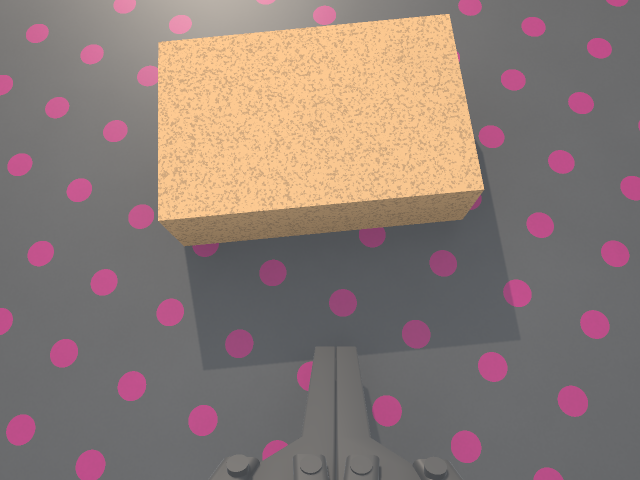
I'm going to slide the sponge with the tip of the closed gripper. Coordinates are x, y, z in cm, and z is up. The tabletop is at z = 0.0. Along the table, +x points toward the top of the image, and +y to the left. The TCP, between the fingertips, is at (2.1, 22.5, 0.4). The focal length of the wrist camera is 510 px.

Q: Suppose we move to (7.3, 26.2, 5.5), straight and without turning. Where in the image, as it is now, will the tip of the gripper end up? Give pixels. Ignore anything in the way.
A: (172, 115)

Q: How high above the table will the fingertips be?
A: 5.5 cm

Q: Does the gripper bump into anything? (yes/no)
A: no
